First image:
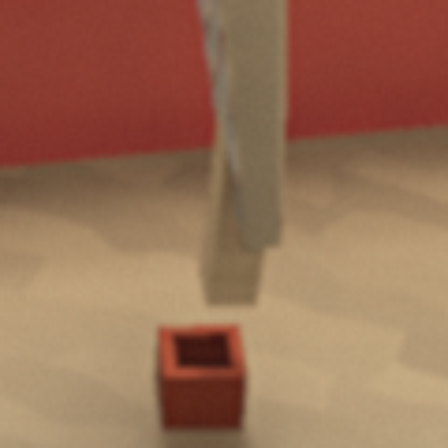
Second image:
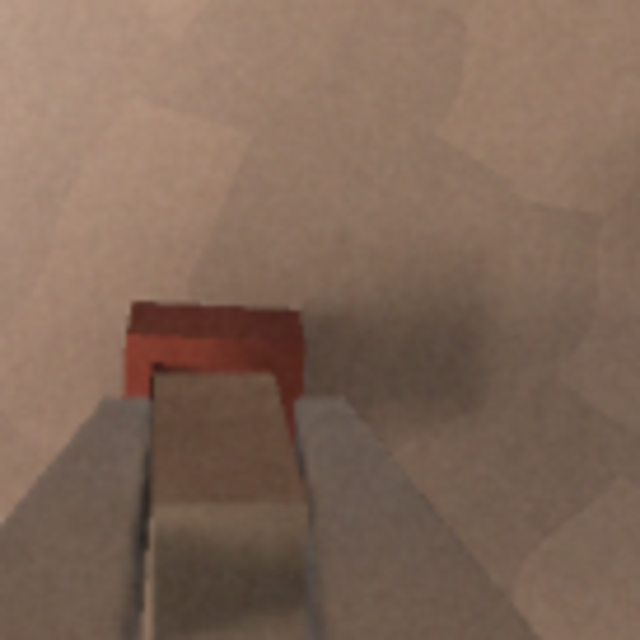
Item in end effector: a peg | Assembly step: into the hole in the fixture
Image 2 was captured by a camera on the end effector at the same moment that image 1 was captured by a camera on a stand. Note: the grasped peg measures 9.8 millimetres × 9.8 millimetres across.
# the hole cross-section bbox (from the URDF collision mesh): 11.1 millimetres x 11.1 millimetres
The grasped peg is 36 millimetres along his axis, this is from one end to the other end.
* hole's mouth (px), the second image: [210, 427]
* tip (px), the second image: [213, 433]
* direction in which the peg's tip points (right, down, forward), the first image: [-0.10, 0.86, 0.51]
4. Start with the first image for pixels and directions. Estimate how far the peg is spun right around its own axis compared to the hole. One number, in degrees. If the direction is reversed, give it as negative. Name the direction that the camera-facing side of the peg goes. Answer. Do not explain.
3
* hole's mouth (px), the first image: [202, 350]
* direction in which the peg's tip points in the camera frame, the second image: [-0.04, -0.05, 1.00]
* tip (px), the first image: [227, 289]
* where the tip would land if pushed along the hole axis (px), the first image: [222, 350]
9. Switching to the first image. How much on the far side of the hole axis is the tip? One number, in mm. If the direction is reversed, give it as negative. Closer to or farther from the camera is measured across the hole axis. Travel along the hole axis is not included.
0
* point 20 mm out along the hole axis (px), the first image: [209, 263]
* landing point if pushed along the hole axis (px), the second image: [214, 386]
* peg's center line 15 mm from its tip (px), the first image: [236, 225]
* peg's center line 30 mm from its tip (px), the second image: [226, 551]
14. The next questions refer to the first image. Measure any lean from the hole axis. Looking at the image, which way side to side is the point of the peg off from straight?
Left
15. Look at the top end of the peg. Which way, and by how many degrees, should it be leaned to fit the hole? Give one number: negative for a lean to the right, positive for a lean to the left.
+3°
